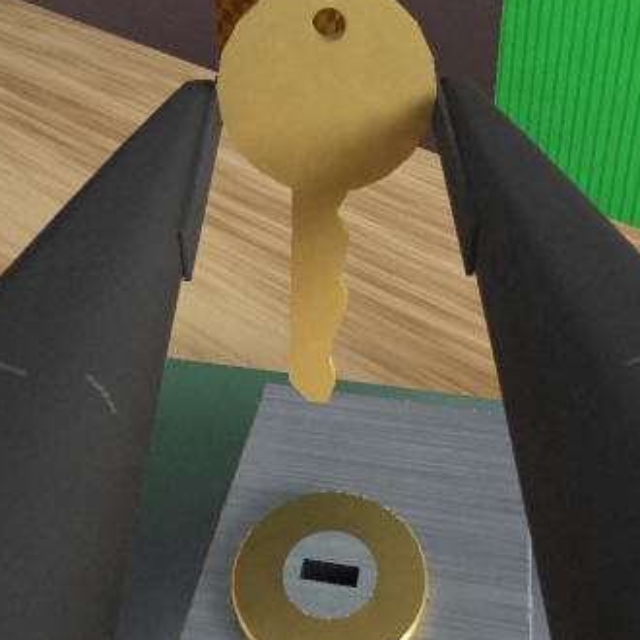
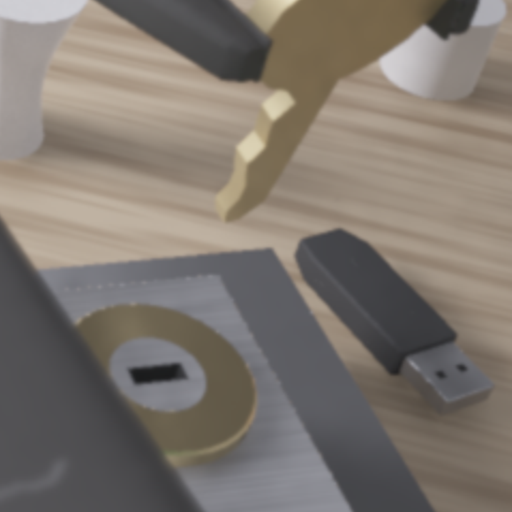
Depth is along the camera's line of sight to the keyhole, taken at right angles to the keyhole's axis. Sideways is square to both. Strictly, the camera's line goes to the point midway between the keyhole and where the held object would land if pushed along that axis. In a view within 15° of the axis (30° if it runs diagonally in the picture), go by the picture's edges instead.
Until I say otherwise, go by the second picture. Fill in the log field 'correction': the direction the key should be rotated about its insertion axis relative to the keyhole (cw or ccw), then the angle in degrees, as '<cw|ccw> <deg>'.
cw 11
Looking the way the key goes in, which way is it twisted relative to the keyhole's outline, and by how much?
Counterclockwise, 11°
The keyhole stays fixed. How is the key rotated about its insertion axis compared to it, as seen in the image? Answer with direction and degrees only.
counterclockwise 11 degrees
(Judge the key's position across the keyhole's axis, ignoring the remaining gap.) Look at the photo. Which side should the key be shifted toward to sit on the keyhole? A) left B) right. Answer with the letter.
A
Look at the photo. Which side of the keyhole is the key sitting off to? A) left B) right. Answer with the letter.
B
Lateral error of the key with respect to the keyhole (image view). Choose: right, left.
Right
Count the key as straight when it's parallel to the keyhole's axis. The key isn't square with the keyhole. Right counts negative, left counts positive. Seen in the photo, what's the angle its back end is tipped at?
-8°
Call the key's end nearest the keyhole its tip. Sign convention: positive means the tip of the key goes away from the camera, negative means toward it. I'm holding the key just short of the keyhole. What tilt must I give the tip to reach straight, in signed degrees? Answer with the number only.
-10
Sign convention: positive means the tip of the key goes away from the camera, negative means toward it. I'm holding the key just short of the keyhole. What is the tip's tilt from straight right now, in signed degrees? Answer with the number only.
10
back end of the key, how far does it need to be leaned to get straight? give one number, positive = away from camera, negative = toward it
+10°
